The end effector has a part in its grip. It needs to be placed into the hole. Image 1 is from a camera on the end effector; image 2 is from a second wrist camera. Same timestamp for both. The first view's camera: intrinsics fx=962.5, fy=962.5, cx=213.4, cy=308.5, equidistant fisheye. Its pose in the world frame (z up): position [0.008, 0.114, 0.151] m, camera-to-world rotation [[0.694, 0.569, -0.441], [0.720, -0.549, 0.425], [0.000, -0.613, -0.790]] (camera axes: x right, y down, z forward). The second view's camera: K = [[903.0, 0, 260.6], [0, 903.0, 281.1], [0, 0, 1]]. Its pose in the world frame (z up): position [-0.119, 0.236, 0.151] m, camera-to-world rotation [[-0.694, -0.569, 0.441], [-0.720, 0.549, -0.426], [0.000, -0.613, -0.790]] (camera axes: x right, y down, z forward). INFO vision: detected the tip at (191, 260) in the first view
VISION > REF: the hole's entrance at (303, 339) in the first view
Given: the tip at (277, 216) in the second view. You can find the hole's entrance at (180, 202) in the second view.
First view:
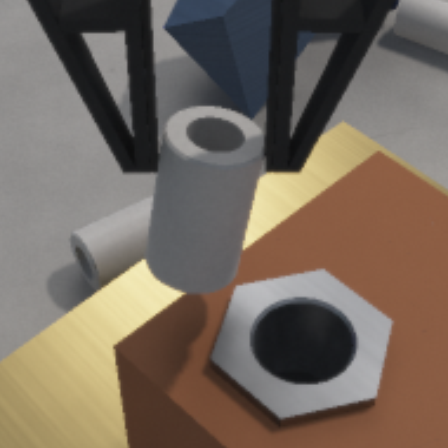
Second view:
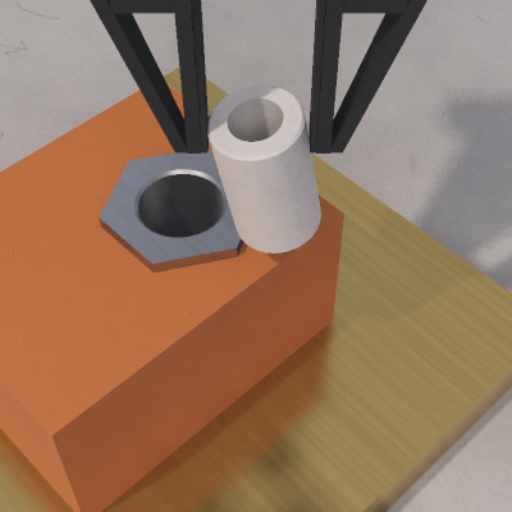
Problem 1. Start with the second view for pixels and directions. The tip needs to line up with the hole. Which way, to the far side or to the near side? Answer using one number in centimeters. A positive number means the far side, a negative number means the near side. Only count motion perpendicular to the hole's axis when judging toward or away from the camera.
0.96
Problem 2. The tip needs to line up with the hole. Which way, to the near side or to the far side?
Far side
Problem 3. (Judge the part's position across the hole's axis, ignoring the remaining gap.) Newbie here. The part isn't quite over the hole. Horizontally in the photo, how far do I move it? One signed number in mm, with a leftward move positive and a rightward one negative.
+14.8 mm
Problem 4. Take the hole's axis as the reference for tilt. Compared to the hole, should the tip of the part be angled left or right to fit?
Left.
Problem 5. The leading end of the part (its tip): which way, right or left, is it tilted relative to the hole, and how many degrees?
Right, 9°
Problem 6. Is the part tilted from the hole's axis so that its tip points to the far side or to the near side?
Far side
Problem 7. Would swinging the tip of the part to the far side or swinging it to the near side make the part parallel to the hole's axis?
Near side
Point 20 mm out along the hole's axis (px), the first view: (315, 242)
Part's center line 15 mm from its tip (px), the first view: (207, 175)
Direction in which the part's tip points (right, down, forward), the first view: [-0.15, 0.68, 0.71]
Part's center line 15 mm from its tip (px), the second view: (262, 152)
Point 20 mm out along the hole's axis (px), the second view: (171, 106)
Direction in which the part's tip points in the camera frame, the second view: [0.15, 0.52, 0.84]
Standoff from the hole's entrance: 0.64 cm
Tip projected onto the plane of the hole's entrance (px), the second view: (277, 244)
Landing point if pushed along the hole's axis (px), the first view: (192, 289)
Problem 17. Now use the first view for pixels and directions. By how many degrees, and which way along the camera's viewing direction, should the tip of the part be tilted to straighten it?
7° away from the camera
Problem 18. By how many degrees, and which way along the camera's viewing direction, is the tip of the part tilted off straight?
7° toward the camera
